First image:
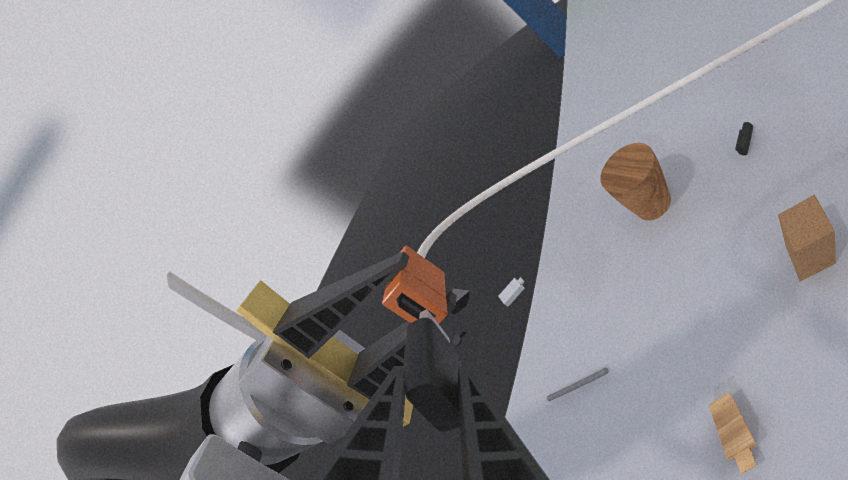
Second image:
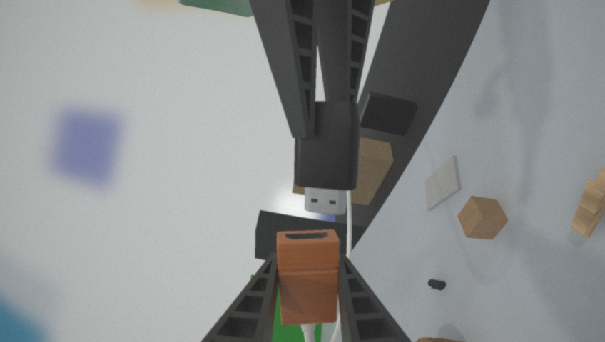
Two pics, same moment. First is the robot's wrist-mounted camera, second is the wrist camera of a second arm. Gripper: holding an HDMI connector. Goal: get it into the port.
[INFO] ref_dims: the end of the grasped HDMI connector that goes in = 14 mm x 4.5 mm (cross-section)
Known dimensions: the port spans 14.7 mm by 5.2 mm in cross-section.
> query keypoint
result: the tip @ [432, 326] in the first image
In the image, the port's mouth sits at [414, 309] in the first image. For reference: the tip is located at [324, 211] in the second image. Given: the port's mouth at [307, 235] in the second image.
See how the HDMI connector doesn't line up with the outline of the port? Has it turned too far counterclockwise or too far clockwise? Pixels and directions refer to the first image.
clockwise
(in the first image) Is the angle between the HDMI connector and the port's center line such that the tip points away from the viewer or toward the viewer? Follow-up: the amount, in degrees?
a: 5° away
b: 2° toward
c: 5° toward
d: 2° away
b
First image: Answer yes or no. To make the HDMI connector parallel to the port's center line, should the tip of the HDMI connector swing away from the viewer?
Yes
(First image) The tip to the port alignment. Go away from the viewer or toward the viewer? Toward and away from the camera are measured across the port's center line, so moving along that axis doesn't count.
Toward
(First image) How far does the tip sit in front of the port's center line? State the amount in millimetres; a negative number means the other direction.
-1.9
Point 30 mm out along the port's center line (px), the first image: [411, 364]
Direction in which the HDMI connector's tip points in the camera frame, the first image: [-0.01, -0.36, 0.93]
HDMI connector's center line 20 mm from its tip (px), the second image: [326, 153]
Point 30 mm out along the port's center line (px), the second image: [306, 146]
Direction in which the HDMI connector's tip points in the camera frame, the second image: [-0.03, 0.99, 0.14]
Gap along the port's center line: 7.7 mm
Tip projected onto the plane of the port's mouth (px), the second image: [324, 232]
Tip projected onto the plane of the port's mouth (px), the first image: [432, 314]
